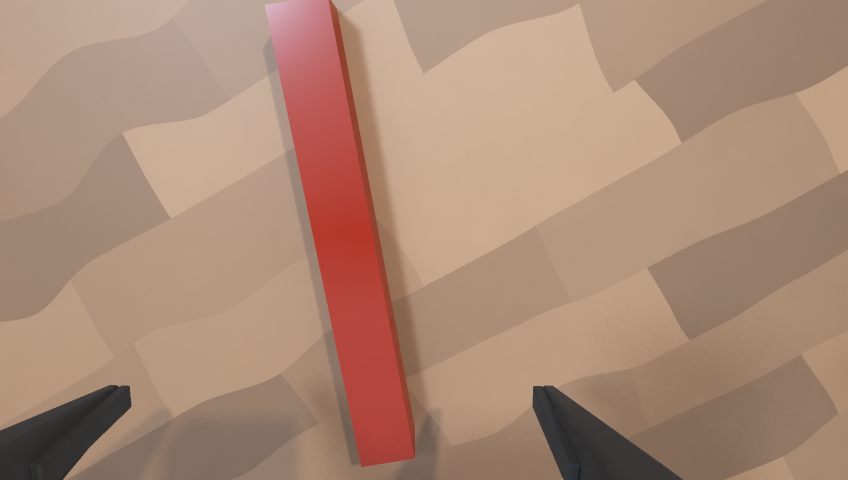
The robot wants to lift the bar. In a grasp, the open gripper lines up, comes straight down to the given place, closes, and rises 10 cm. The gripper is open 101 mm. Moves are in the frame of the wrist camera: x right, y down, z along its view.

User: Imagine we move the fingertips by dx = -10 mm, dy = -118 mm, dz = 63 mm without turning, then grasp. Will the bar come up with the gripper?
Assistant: Yes

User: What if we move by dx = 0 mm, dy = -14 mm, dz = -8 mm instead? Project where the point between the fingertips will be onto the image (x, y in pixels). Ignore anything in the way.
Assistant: (328, 344)

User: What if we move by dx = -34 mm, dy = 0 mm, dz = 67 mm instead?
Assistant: (270, 346)
